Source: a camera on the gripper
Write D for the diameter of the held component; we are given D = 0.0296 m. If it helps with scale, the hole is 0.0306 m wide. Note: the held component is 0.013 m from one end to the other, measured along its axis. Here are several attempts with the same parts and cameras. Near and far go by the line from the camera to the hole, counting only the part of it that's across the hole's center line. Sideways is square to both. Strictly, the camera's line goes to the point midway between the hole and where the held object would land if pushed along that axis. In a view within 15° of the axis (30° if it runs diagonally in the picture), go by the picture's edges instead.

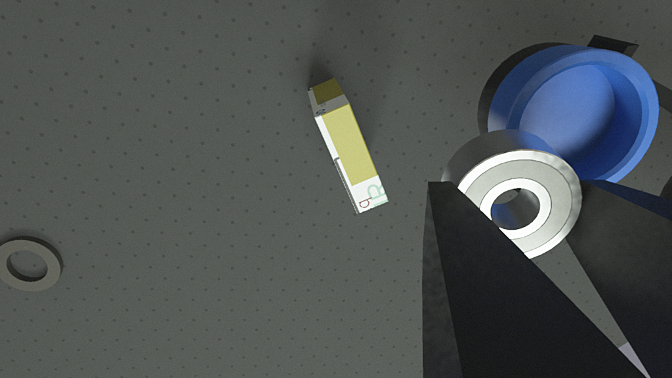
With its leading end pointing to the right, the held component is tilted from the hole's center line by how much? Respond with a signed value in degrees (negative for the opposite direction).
+3
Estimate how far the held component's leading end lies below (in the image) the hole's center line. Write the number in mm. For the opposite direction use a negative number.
+13.7
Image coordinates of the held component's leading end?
(499, 184)
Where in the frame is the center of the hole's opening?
(581, 128)
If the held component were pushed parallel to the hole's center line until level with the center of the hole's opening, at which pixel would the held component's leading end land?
(495, 180)

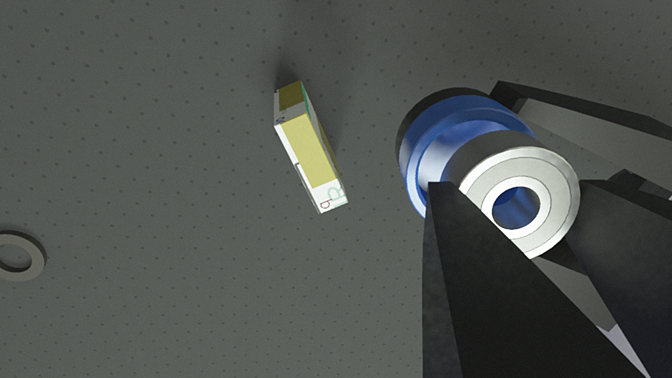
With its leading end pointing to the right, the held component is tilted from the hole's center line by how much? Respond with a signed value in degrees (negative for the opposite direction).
-1
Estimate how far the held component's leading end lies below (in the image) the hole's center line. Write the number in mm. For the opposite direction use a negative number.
-1.8
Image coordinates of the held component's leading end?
(496, 186)
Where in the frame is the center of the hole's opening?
(473, 174)
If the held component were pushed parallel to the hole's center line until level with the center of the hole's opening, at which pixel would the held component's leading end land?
(482, 168)

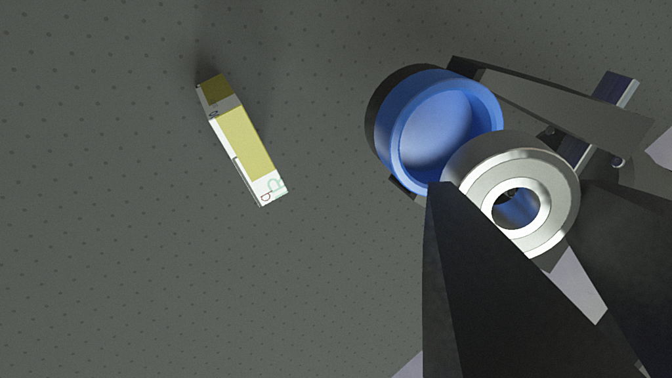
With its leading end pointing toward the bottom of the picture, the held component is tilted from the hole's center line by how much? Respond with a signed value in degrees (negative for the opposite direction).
-8
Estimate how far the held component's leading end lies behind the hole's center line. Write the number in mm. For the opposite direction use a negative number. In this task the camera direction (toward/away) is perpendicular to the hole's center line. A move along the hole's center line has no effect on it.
+1.6
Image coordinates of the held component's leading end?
(497, 185)
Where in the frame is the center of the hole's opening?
(448, 141)
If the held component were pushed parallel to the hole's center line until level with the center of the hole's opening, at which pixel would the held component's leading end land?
(447, 149)

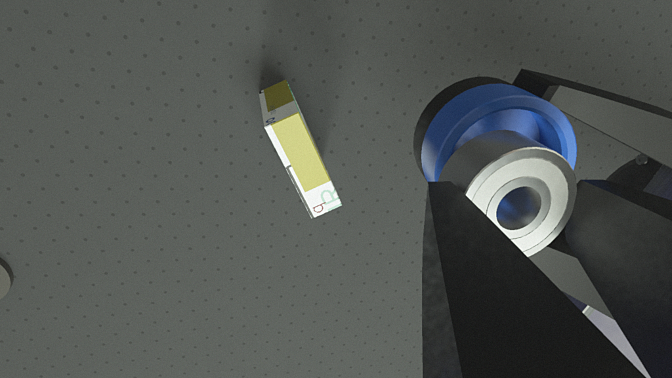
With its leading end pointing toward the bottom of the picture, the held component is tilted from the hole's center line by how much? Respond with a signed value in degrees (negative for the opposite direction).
+4
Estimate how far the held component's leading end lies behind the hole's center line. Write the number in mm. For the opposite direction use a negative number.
-1.9
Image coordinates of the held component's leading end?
(490, 185)
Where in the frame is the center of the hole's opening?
(506, 167)
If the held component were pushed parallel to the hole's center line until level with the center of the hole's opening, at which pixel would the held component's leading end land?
(484, 179)

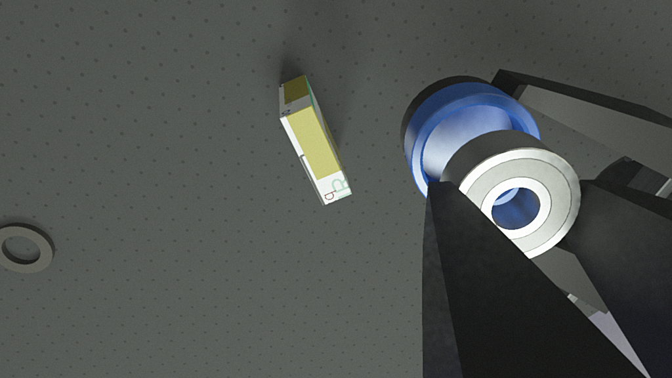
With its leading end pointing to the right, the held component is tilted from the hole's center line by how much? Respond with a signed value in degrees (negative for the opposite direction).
0
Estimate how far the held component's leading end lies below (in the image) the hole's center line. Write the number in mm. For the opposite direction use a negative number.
0.0
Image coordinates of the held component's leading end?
(497, 185)
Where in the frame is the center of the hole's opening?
(475, 157)
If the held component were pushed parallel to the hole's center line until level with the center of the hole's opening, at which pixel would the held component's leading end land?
(475, 157)

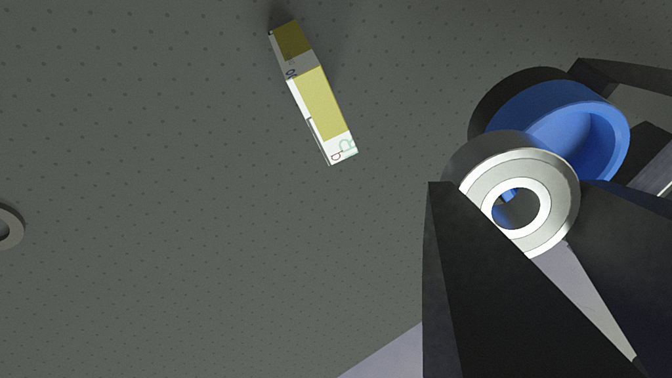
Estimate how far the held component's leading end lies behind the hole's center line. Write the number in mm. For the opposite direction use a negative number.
-19.0
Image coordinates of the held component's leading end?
(497, 185)
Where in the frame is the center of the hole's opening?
(564, 163)
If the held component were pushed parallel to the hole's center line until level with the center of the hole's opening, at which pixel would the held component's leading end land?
(481, 163)

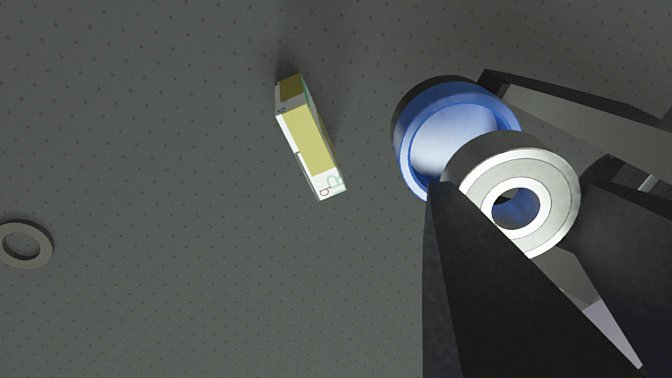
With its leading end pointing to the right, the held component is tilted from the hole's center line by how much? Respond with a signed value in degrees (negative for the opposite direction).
0
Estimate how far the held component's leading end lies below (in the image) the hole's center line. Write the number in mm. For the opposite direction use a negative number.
-1.3
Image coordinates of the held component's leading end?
(497, 185)
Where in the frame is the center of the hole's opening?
(461, 153)
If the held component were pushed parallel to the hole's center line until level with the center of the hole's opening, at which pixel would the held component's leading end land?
(470, 149)
